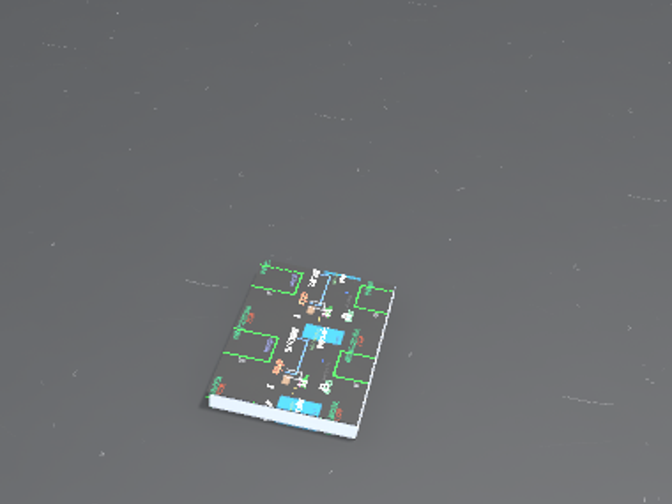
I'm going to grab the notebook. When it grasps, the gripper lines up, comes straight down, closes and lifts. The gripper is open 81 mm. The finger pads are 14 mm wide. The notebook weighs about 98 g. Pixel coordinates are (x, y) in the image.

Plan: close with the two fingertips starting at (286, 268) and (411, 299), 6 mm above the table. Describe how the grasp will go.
A finger hits the notebook on the way in.
